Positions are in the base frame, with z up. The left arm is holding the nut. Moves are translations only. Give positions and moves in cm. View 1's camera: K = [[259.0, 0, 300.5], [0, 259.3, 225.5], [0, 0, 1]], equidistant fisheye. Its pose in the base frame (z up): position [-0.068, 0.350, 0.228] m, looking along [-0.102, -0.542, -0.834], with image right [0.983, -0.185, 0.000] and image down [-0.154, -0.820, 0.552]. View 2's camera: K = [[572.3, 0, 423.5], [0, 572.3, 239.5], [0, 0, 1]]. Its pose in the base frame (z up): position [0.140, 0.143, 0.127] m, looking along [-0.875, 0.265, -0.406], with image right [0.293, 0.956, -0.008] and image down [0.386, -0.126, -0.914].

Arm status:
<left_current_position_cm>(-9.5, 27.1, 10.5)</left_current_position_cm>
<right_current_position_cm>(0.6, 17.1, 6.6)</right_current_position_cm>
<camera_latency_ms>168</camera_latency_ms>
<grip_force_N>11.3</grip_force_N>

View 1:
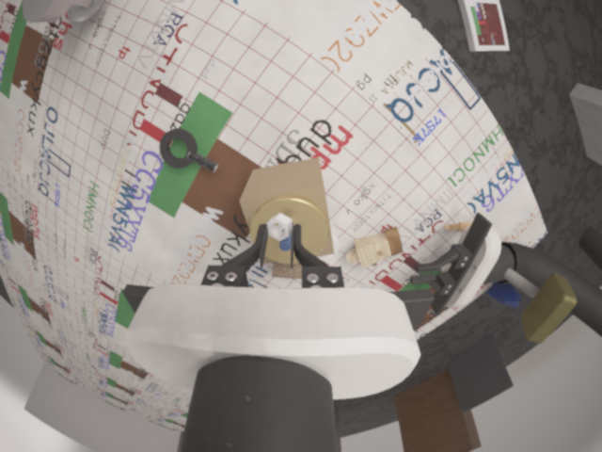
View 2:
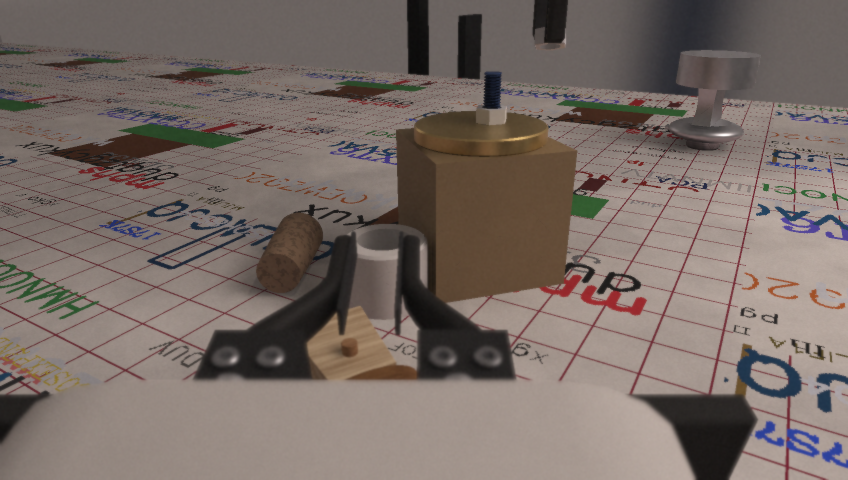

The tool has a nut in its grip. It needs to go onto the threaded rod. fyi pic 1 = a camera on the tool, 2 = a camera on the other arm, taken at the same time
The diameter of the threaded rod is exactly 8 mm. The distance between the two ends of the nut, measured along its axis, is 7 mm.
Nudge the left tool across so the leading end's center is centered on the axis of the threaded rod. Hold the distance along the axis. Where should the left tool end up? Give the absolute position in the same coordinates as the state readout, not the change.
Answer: (-9.9, 24.7, 10.5)
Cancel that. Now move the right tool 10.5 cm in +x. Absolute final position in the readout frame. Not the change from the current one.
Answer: (11.1, 17.1, 6.6)
